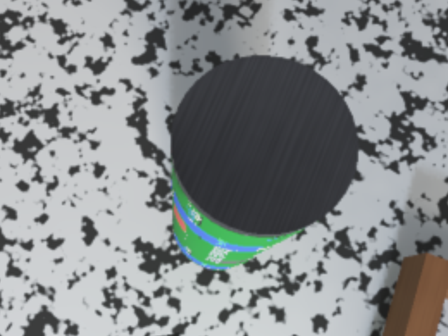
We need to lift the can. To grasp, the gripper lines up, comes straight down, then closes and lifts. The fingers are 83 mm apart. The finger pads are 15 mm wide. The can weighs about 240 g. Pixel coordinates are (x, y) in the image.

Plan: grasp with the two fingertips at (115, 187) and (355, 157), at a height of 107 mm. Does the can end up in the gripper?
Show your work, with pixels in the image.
Way in: clear.
The fingers overlap it by 27 mm from their tips.
Width at the pads: 53 mm
Once gripped, the pads press on it head-on.
Weight: about 240 g
Center of mass: (233, 197), 1 mm horizontally from the middle of where it's gripped
The pads can hold that.
Answer: Yes
